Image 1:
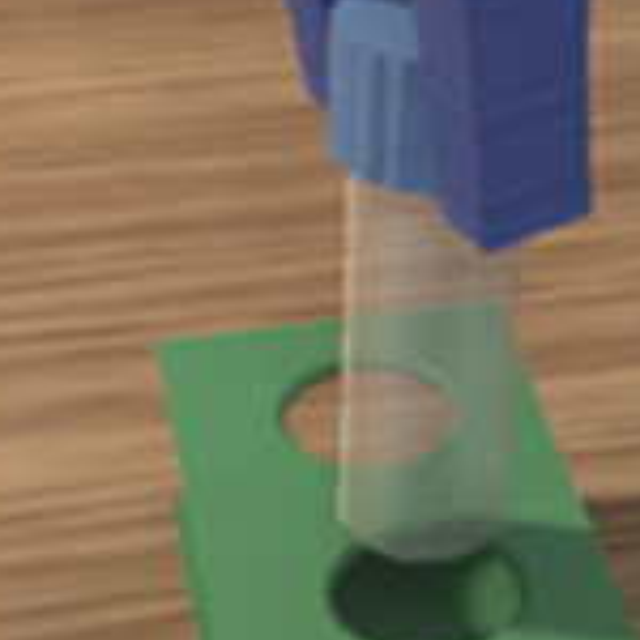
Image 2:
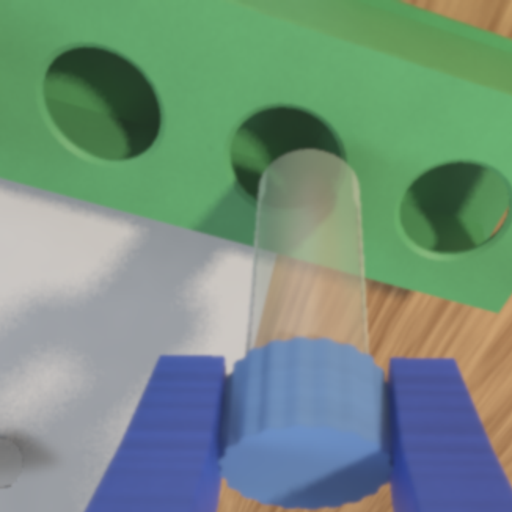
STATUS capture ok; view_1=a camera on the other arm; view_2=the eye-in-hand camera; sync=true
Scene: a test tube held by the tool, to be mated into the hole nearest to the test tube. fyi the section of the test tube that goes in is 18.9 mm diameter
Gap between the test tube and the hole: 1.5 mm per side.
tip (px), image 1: (421, 520)
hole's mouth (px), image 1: (427, 588)
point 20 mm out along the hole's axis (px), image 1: (425, 450)
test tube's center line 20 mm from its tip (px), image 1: (429, 369)
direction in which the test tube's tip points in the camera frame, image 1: [-0.08, 0.82, 0.56]
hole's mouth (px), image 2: (285, 163)
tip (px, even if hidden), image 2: (309, 189)
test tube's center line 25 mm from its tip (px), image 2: (308, 284)
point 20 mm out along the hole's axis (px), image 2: (274, 224)
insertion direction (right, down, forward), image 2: [0.08, -0.74, 0.67]
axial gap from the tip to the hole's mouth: 5.7 mm
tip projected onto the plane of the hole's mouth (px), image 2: (311, 173)
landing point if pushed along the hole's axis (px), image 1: (422, 557)
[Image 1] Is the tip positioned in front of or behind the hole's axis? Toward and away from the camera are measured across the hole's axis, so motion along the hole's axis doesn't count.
behind
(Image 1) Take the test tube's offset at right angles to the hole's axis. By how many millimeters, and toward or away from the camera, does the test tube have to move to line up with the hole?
5.4 mm toward the camera.
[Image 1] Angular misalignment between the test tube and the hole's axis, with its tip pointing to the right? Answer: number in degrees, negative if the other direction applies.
-3
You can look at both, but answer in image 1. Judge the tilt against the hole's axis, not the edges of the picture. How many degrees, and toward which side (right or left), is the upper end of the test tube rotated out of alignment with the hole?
3° to the right
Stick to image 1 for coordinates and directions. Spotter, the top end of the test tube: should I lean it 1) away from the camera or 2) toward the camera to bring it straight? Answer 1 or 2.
2
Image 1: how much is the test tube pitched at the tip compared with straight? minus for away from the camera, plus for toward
+6°
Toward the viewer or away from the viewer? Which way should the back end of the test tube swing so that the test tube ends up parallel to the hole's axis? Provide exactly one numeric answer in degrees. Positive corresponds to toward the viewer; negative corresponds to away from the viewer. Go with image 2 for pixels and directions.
5
